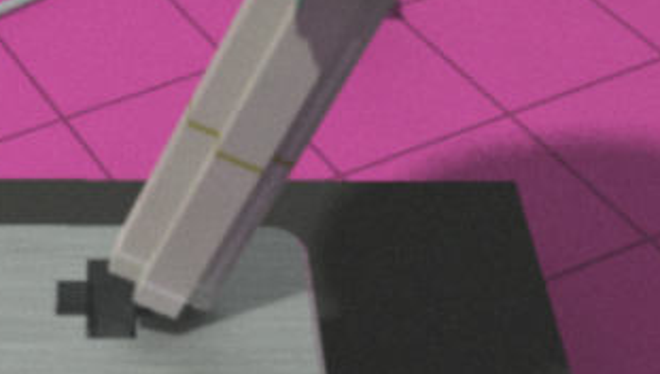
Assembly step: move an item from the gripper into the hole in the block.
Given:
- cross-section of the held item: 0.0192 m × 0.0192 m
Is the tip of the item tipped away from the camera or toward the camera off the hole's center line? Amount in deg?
toward, 8 degrees
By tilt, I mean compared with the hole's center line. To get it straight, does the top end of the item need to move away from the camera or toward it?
Toward
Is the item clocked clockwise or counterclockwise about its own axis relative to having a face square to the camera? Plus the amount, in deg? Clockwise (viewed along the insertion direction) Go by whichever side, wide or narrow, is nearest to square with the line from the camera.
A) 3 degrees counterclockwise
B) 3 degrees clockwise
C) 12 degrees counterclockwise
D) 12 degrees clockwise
C
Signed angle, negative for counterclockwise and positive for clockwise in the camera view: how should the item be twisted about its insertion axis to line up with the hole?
-10°
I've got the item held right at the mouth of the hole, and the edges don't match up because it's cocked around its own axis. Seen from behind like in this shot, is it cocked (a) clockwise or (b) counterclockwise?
a
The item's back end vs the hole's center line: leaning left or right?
right
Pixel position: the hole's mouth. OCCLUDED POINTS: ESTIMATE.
(111, 296)
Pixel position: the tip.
(158, 280)
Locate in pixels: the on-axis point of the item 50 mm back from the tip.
(284, 58)
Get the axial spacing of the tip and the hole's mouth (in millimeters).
4.6 mm
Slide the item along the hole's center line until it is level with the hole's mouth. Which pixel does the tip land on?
(157, 297)
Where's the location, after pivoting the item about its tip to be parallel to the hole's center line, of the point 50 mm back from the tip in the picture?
(175, 60)
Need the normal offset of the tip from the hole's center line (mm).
8.2 mm
